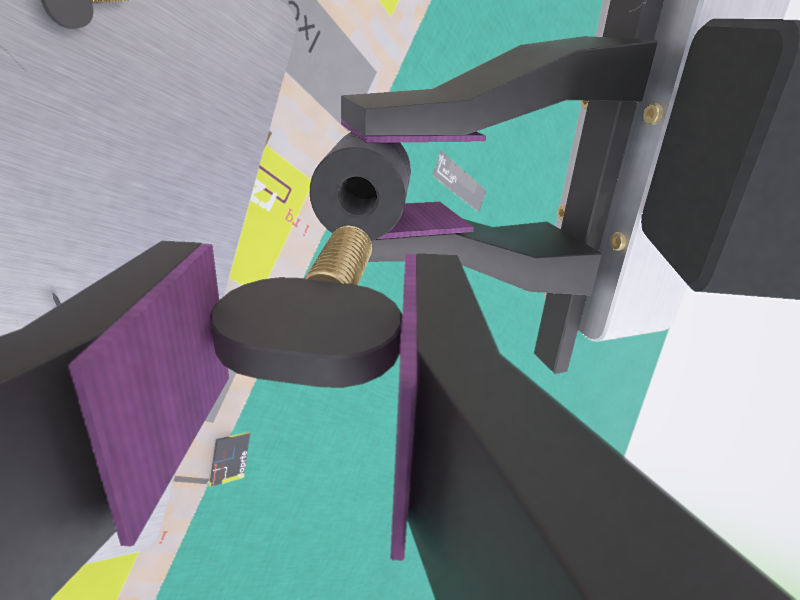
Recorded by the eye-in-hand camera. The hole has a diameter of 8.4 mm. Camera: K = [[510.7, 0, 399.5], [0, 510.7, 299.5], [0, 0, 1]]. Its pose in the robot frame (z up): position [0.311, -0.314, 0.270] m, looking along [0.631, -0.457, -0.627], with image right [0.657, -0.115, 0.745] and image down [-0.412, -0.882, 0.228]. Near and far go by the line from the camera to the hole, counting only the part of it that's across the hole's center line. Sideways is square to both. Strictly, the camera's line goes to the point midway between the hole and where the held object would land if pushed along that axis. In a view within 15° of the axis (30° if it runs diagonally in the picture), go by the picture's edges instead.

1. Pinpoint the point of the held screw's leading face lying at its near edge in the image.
[359, 227]

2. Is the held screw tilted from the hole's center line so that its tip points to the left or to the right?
Right

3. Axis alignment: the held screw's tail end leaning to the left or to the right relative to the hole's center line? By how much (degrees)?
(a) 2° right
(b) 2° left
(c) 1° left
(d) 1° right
b

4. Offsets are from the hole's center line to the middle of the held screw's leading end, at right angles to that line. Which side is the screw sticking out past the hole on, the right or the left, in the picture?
right

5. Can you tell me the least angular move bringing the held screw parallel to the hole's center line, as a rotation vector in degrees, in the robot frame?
[-2, 4, -2]

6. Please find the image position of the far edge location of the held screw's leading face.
[343, 262]

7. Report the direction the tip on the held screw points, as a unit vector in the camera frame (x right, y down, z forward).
[0.14, -0.51, 0.85]

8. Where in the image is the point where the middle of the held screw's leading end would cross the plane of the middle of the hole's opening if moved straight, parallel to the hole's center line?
[366, 207]

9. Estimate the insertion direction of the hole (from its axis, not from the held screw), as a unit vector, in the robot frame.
[0.79, 0.00, -0.61]

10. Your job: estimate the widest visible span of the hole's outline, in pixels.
40 px

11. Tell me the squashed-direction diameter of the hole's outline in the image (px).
37 px

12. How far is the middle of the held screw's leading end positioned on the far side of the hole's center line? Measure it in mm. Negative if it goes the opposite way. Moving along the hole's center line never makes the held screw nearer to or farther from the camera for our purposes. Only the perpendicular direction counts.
+1

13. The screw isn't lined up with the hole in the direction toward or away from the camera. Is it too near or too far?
Too far

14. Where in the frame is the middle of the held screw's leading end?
[351, 245]

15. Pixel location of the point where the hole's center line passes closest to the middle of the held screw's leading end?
[339, 232]

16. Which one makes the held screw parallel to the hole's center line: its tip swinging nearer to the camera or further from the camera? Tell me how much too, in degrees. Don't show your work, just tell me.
Further, 5°

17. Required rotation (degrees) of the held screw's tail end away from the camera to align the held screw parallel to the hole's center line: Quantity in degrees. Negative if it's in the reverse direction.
-5

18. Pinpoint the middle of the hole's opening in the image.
[356, 196]

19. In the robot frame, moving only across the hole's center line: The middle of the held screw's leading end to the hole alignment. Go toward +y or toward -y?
+y
